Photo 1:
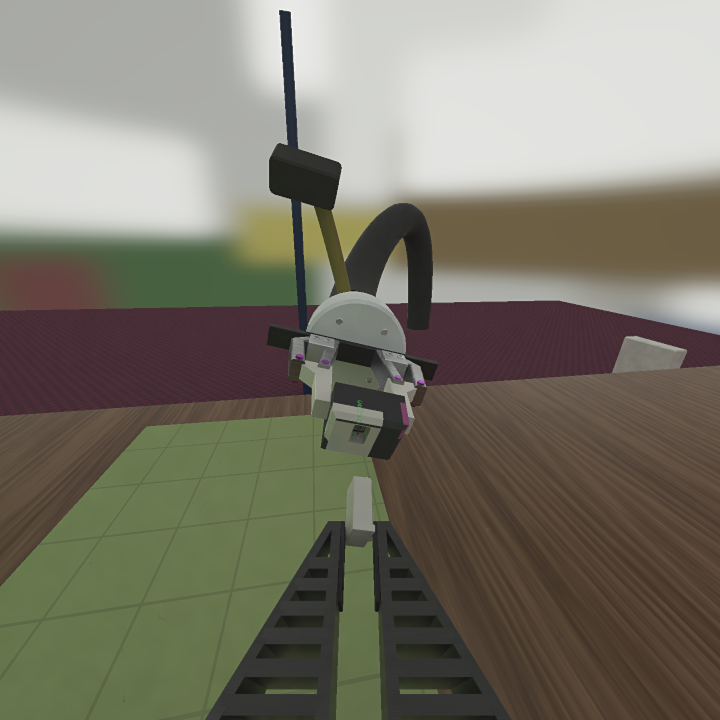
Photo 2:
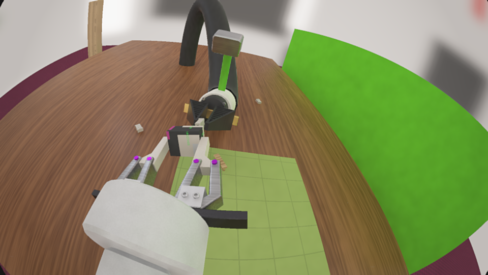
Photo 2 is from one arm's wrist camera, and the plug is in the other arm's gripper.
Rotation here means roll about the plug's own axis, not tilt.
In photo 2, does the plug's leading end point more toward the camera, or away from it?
Toward

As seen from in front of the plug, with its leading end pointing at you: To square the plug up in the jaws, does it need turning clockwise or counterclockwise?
Clockwise
